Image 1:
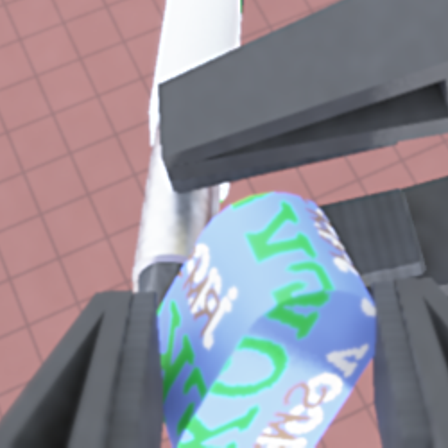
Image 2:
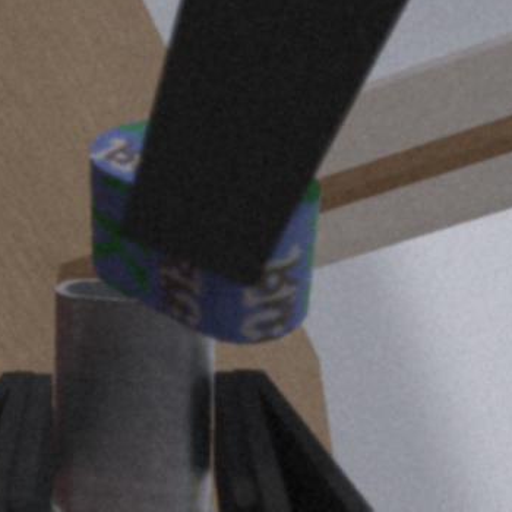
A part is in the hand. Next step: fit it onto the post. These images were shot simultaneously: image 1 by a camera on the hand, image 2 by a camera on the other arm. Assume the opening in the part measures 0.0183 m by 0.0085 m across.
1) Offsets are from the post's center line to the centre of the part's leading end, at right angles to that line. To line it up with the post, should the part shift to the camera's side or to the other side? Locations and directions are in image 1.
the other side
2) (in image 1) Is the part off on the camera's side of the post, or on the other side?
the camera's side
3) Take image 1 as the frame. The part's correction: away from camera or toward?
Away from the camera.
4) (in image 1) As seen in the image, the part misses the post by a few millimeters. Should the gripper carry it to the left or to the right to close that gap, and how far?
To the left, 5.6 mm
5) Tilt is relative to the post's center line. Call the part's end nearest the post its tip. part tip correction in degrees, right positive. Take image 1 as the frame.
19
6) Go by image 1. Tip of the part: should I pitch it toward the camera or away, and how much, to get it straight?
Toward, 5°
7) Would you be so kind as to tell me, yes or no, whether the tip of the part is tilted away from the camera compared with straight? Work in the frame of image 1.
Yes
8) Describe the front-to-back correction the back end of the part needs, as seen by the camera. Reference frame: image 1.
Leaning away from the camera
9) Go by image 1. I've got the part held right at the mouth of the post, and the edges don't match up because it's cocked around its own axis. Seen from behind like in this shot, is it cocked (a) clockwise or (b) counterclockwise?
a
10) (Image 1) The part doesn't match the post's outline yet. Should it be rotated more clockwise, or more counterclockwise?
It should be rotated more counterclockwise.
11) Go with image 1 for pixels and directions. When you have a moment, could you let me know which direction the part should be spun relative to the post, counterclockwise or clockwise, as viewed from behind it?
Counterclockwise
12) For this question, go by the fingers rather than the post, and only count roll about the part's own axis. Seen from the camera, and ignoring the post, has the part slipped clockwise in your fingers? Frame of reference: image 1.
Yes
